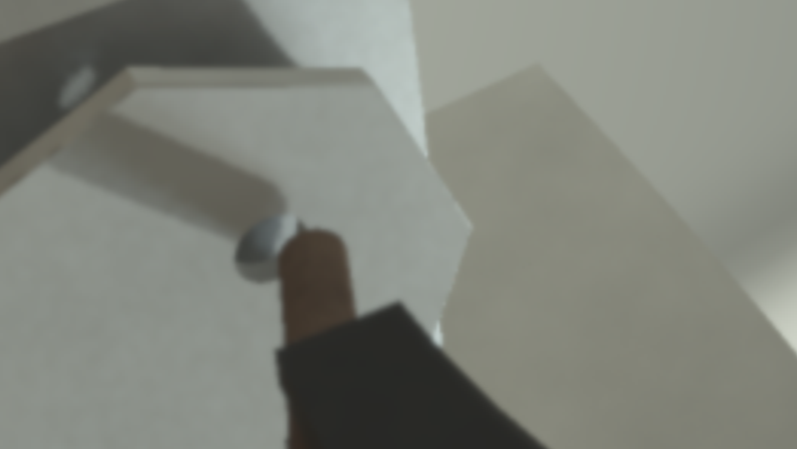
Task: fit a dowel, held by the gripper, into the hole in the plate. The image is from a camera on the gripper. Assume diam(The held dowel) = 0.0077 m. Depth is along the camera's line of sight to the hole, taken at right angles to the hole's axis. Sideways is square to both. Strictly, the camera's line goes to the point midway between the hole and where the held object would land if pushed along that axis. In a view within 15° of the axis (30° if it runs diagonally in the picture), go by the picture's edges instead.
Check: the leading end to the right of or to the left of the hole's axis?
right
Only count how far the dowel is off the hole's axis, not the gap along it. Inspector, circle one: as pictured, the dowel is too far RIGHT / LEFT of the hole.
Right
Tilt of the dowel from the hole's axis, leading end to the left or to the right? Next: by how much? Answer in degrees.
16 deg right
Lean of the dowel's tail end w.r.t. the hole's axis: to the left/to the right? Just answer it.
left
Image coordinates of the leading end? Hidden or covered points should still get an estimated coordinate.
(312, 252)
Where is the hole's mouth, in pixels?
(272, 249)
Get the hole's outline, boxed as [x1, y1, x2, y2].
[233, 214, 309, 283]
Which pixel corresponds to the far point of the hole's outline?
(288, 274)
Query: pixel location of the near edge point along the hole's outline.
(255, 224)
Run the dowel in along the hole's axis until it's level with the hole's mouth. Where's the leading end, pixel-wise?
(302, 238)
